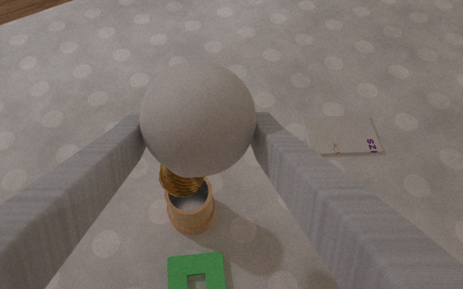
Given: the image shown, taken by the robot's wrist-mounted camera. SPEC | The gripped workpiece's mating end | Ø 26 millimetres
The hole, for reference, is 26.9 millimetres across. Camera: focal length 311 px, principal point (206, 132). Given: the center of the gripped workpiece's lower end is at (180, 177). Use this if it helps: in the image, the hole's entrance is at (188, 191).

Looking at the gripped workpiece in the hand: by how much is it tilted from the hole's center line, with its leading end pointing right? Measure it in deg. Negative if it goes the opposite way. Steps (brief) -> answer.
Leading end at (180, 177)
50 mm back along its center line: (195, 127)
If it were straight, that would be at (170, 128)
The difference has a component of 24.8 px right
At about 2.22 px/mm, that's 24.8 / 2.22 = 11.2 mm
Its rear end leans asin(11.2 / 50) = 13° that way, so its leading end points left
=> -13
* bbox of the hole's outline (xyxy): [168, 173, 208, 210]
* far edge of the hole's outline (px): (184, 173)
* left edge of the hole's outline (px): (168, 195)
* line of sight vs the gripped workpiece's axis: 28 degrees
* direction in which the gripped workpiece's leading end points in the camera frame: [-0.20, 0.57, 0.80]
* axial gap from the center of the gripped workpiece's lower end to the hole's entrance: 28.2 mm
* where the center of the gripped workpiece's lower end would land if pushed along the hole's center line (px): (184, 196)
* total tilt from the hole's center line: 13 degrees
